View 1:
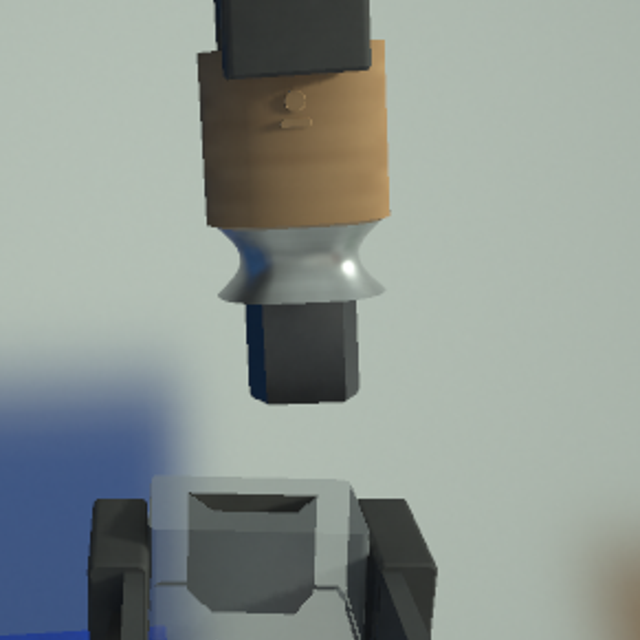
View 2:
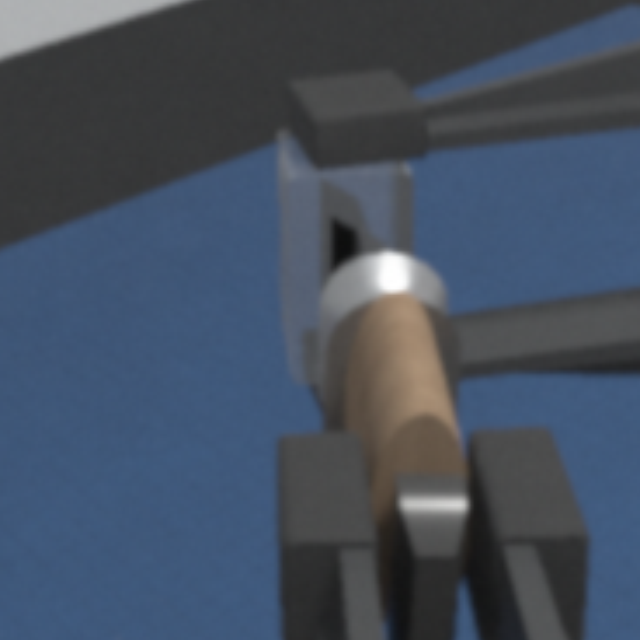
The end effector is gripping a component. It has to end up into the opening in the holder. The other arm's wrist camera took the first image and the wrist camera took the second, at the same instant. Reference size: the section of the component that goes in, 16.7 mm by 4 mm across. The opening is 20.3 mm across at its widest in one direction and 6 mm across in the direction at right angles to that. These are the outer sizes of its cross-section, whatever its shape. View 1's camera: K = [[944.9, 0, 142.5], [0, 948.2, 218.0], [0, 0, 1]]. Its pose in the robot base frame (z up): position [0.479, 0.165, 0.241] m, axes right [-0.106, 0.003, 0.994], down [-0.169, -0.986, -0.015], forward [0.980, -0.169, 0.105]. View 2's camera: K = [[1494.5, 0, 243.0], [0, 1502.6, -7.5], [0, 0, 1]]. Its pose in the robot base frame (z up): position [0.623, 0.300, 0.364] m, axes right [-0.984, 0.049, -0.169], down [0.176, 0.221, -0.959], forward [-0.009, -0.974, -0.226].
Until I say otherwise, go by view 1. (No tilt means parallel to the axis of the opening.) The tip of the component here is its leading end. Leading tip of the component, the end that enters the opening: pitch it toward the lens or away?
Away
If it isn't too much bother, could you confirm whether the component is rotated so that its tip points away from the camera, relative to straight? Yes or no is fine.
No
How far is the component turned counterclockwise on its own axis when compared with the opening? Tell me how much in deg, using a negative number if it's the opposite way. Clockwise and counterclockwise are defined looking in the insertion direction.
-2
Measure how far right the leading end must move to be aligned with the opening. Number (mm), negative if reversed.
-7.3
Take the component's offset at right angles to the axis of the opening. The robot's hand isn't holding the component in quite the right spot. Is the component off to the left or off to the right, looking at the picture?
It's off to the right.
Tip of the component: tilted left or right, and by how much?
Right by 4°
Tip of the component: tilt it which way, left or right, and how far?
4° to the left
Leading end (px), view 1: (305, 399)
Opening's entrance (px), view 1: (254, 503)
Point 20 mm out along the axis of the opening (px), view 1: (257, 379)
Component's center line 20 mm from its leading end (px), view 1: (299, 269)
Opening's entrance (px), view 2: (351, 280)
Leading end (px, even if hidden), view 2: (369, 280)
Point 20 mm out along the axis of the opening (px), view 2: (369, 341)
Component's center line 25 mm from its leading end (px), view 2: (389, 382)
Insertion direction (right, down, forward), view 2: [-0.05, -0.22, 0.97]
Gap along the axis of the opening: 17.0 mm
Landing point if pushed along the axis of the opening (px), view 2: (354, 233)
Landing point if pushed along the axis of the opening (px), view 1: (301, 505)
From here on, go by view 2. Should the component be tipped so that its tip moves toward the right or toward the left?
Its tip should move toward the left.
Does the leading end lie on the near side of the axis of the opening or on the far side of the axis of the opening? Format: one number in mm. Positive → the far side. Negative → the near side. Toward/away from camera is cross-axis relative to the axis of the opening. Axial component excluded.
-6.9
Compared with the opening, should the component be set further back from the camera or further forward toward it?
Further back
